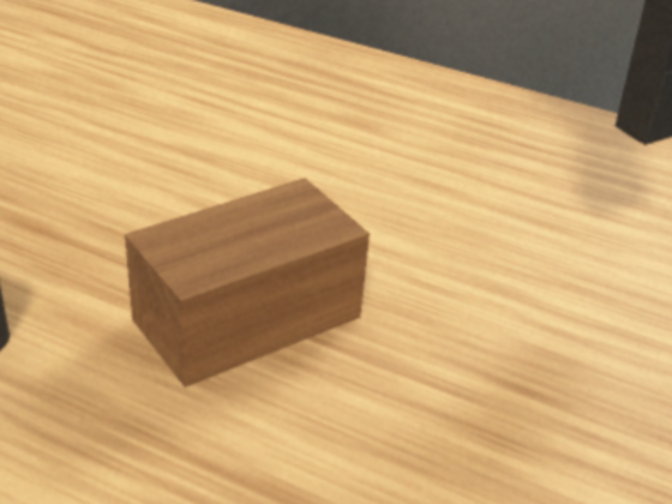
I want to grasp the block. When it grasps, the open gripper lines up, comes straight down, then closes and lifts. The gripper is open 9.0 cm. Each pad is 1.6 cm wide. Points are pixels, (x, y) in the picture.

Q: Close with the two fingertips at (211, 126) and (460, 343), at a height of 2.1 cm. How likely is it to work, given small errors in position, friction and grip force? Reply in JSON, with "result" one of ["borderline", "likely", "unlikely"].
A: {"result": "borderline"}
